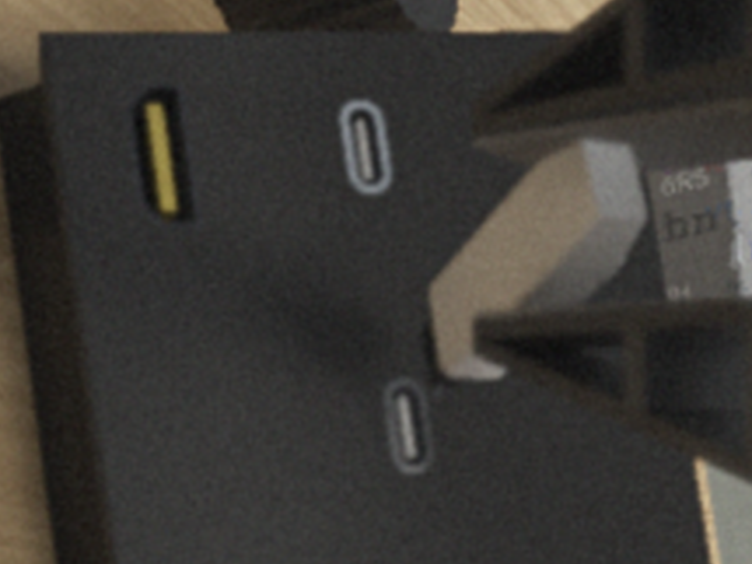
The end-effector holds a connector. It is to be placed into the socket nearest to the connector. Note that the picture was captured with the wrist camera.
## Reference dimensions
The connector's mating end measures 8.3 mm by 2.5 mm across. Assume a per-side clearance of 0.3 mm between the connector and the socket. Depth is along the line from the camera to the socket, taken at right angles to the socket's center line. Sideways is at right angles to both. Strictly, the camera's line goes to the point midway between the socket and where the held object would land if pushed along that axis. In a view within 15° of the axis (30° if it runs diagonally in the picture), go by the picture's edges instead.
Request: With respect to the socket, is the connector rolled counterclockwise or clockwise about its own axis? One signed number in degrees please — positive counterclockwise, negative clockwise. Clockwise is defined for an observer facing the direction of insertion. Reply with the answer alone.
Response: -7.1

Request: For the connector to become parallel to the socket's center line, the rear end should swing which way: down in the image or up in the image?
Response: Down

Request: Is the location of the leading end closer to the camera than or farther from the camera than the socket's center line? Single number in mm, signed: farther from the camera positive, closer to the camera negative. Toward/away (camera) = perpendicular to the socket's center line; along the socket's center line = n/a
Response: +4

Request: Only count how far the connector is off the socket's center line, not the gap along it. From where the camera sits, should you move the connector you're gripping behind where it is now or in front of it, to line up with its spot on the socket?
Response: In front

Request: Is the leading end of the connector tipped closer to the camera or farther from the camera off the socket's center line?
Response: Closer

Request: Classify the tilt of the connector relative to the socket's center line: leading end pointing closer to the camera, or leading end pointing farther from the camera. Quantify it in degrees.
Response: Closer, 14.7°
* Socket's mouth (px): [408, 425]
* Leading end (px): [434, 361]
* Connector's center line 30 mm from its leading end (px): [576, 217]
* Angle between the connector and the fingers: 35.3°
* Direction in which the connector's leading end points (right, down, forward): [-0.47, 0.38, 0.79]
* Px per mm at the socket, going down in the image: 9.1
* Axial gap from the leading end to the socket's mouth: 4 mm
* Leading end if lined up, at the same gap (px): [418, 422]
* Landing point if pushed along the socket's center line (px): [424, 366]
